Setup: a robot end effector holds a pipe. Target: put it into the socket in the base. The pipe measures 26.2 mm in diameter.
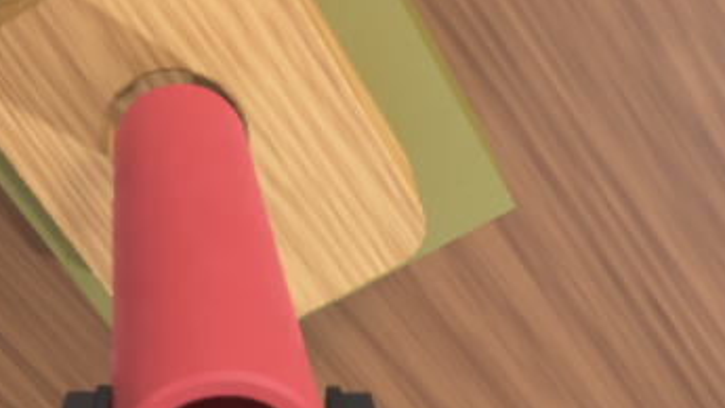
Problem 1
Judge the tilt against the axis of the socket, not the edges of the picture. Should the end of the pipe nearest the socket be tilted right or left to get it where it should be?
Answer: right

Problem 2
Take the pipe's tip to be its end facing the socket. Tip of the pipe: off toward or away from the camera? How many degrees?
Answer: Away, 5°

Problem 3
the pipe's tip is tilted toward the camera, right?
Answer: no

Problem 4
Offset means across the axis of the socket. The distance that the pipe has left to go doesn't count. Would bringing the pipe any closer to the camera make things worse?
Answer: Yes

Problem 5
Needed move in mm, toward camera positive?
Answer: -3.3 mm

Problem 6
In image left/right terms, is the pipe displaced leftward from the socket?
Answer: No

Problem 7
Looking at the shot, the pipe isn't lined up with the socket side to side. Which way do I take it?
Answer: Left
